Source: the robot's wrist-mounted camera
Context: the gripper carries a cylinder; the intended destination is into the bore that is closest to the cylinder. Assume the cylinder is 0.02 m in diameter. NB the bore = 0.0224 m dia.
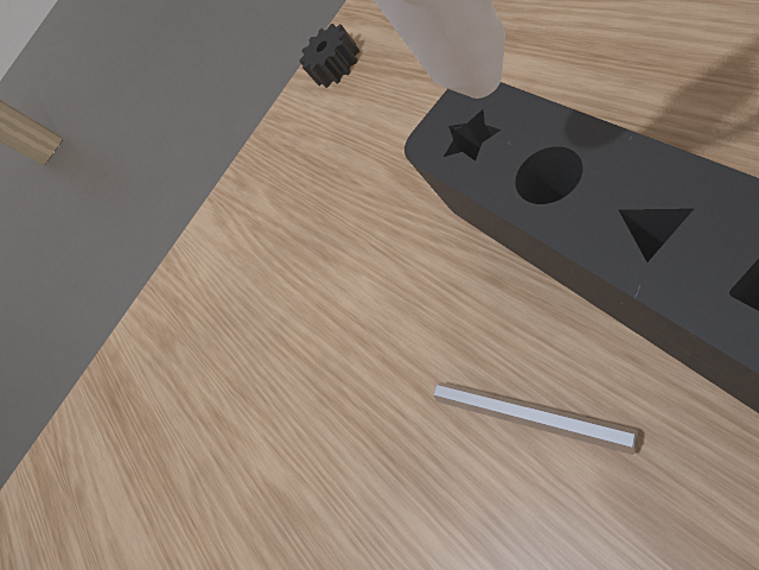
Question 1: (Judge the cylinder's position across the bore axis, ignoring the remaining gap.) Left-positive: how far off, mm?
3.8 mm
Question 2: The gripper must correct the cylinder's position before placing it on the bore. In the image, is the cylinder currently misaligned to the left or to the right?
To the left
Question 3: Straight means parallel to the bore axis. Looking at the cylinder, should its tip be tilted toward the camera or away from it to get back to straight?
toward
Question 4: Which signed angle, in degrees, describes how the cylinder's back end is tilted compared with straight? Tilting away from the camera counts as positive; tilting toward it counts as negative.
-5°
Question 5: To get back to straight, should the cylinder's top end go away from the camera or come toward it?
Away
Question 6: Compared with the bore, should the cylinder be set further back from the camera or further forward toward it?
Further back
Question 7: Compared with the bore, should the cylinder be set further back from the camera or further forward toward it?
Further back
